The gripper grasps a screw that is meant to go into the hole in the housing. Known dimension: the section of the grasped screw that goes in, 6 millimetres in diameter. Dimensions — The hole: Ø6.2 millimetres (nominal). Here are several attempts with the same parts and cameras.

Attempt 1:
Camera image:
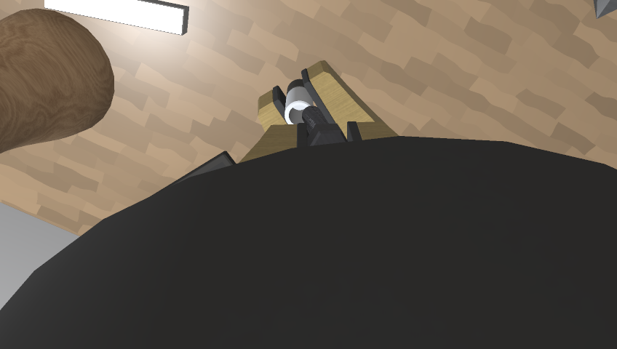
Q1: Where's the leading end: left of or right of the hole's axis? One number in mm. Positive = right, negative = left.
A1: +3.5
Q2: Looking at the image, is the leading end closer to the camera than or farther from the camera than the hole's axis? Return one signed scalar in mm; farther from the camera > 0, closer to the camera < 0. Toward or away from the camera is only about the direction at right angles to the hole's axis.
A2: -0.2
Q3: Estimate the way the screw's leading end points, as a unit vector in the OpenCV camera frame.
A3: [-0.15, -0.40, 0.91]

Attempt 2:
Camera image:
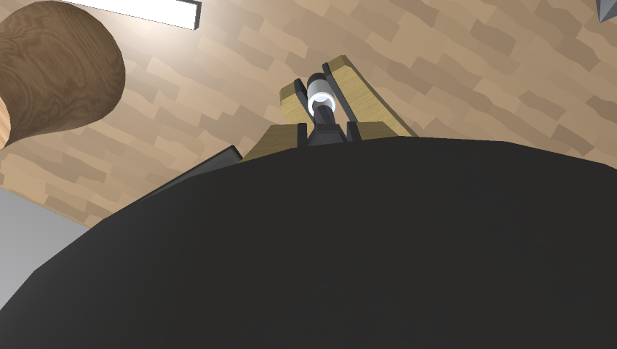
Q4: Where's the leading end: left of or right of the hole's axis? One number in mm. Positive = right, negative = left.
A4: 0.0
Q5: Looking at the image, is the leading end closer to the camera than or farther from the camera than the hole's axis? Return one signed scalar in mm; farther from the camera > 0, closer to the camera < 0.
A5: 0.0
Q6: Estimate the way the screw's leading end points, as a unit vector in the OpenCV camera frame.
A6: [-0.02, -0.40, 0.91]

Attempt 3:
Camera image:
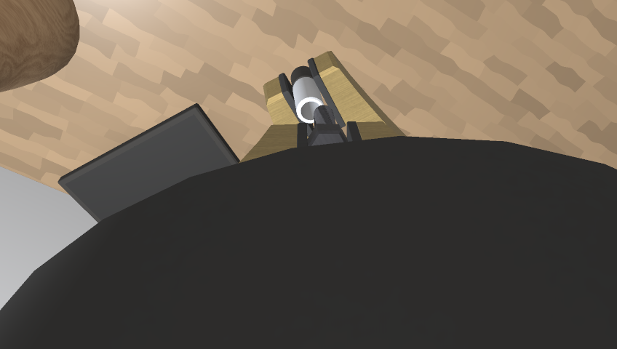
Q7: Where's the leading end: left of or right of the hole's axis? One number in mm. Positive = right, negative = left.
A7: +3.3
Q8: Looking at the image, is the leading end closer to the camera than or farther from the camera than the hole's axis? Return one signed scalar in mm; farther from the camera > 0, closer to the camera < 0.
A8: -1.1
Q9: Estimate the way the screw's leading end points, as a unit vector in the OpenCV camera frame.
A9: [-0.02, -0.40, 0.91]

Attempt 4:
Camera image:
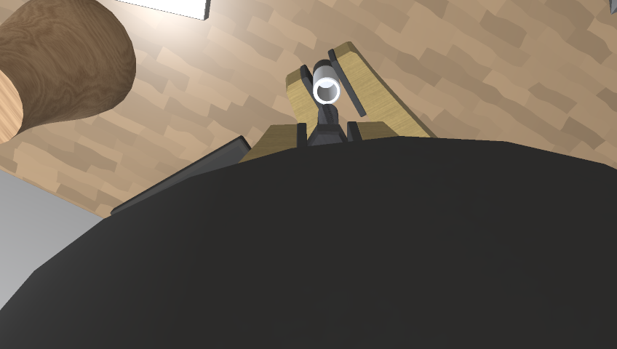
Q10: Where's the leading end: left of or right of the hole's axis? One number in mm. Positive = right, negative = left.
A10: -0.3
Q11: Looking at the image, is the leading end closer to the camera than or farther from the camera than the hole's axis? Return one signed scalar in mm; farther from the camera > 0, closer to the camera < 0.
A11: +3.2
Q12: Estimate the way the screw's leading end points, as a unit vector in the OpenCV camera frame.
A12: [0.04, -0.42, 0.90]

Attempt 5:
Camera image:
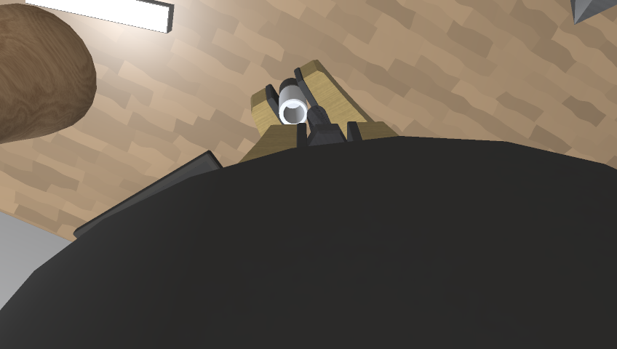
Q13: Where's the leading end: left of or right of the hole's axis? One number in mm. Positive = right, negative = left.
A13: +6.4
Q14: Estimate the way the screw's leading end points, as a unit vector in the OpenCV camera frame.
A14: [-0.09, -0.40, 0.91]

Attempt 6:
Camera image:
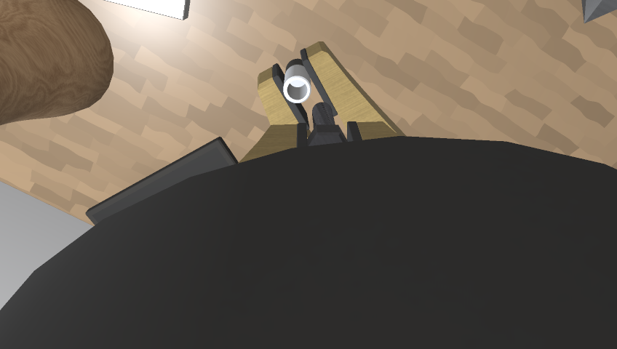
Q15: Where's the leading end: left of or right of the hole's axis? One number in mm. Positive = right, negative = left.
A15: +7.2
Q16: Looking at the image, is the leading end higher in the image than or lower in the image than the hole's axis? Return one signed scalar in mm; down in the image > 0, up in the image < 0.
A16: +3.3
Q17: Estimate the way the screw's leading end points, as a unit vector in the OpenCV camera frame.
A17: [-0.03, -0.45, 0.89]

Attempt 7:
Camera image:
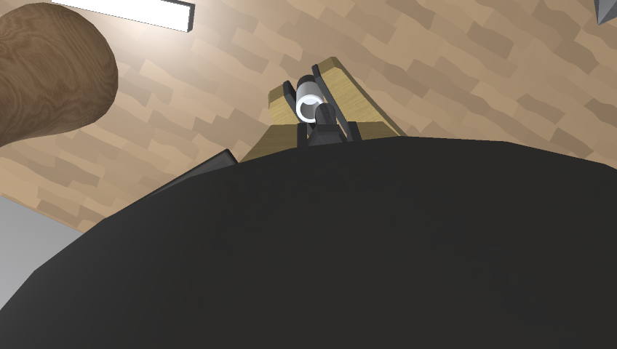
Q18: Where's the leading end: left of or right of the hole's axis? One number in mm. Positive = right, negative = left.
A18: +4.1
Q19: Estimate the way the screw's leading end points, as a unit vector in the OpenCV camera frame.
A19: [0.01, -0.44, 0.90]

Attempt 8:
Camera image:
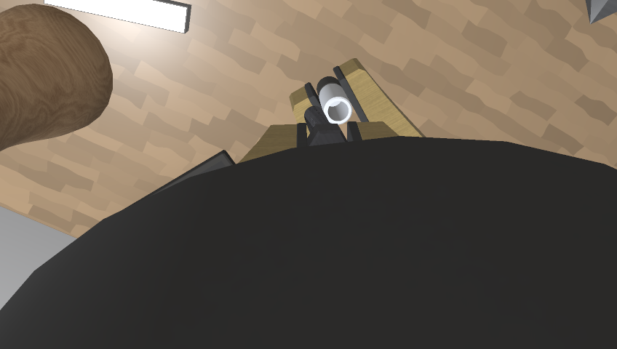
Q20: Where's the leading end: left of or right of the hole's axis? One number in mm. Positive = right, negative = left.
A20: -7.2
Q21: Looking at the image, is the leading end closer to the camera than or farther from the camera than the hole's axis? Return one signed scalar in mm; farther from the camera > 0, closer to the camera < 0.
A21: -2.4
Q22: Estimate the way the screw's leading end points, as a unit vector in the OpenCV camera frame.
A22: [-0.12, -0.39, 0.91]
